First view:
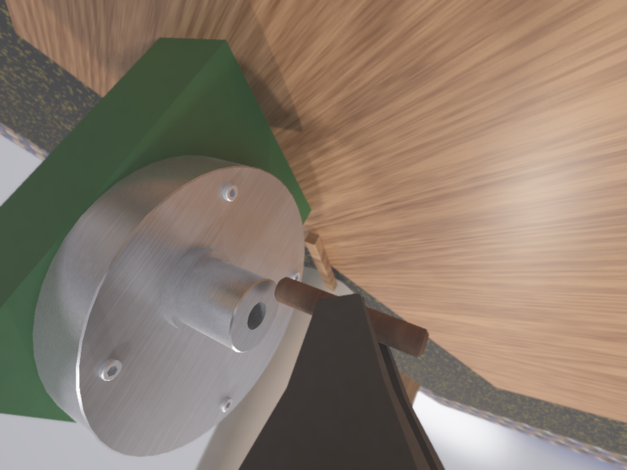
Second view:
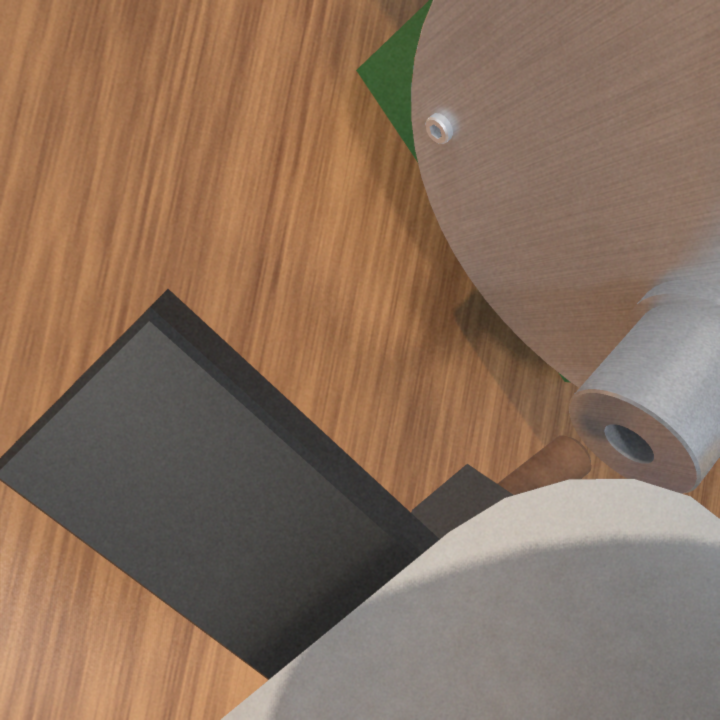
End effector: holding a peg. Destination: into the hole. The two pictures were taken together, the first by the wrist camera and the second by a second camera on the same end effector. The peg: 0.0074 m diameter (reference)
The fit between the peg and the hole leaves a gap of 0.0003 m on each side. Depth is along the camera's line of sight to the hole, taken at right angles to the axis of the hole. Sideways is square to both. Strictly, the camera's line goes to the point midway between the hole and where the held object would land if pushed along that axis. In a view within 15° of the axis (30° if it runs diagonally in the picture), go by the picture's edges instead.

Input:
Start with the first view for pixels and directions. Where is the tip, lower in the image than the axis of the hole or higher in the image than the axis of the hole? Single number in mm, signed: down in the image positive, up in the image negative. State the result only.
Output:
-9
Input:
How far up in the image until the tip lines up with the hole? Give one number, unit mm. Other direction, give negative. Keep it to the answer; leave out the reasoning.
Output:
-9
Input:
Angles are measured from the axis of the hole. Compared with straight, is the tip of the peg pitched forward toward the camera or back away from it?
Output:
The tip is pitched forward toward the camera.
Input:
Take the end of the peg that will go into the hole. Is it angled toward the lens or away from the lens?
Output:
Toward the lens
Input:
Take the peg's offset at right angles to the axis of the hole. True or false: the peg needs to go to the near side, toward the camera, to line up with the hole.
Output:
True
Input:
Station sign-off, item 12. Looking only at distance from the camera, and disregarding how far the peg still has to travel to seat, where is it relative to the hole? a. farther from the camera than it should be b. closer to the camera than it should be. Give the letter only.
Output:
a
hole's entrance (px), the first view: (257, 315)
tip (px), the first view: (279, 287)
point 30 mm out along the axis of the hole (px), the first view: (353, 360)
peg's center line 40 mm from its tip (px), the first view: (419, 342)
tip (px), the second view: (577, 451)
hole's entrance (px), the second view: (628, 444)
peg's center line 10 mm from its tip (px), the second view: (533, 486)
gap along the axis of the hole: 2 mm
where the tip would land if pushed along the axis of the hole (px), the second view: (586, 440)
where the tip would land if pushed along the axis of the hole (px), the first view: (272, 285)
